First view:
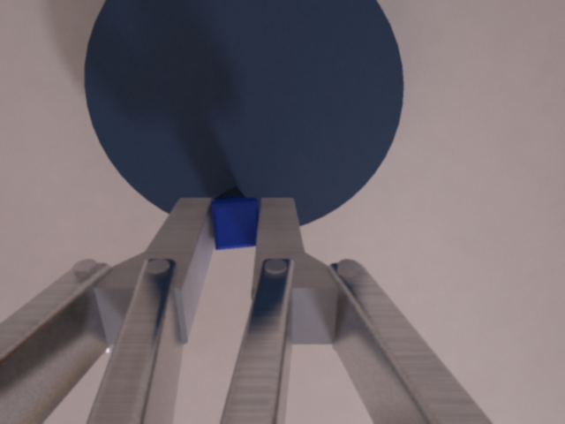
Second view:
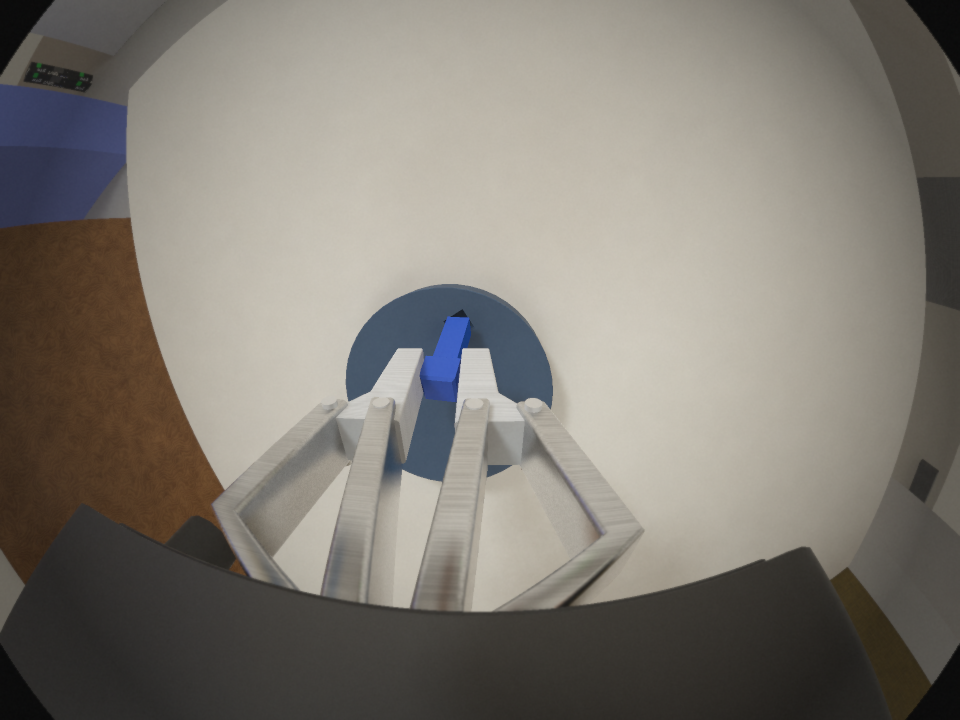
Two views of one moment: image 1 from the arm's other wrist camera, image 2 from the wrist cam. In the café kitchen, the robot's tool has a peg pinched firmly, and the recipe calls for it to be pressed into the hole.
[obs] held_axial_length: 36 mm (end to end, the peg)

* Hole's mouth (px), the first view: (233, 201)
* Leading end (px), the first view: (231, 208)
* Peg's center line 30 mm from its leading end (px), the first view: (235, 222)
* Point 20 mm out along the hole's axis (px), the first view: (230, 237)
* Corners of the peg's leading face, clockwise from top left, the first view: (217, 197), (242, 195), (244, 220), (219, 222)
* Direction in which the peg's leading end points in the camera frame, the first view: [-0.17, -0.14, 0.98]
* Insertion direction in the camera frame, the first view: [-0.05, -0.60, 0.80]
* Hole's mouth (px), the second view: (459, 324)
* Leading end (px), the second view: (459, 325)
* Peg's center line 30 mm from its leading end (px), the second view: (442, 379)
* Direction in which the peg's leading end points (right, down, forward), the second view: [0.17, -0.71, 0.69]
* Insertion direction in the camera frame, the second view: [0.05, -0.29, 0.96]
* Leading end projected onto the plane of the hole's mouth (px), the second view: (460, 323)
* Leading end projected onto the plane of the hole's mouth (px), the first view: (231, 202)
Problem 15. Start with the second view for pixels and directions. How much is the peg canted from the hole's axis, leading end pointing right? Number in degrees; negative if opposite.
+7
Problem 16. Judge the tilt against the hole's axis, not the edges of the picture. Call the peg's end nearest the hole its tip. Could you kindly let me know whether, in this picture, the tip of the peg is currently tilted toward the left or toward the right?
The tip is tilted toward the right.
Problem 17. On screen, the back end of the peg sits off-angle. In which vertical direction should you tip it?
Up
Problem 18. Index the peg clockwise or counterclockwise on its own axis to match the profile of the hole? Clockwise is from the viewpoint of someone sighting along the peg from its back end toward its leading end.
Counterclockwise
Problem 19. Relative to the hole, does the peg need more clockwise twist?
No.
